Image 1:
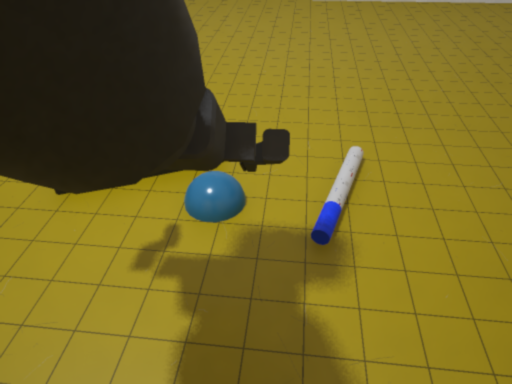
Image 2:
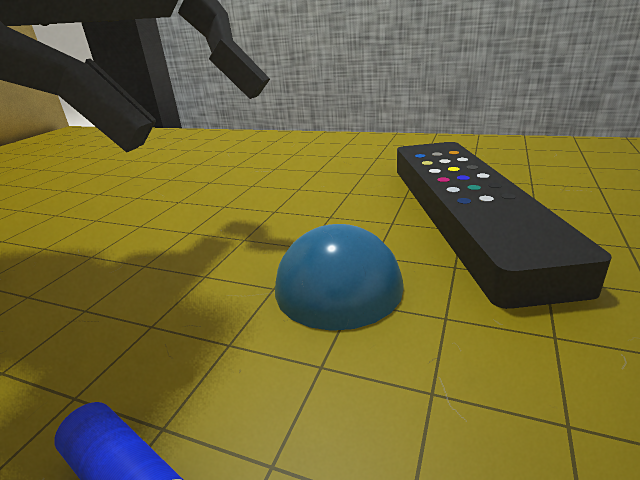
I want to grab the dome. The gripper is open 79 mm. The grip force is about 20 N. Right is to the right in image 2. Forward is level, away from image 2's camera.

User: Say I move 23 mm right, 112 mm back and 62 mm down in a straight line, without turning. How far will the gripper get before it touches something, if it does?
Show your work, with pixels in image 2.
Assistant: Path of the gripper's tip: (213, 107) to (253, 449)
Height above the table: 80 mm to 18 mm
Nothing is in the way.
Answer: All the way
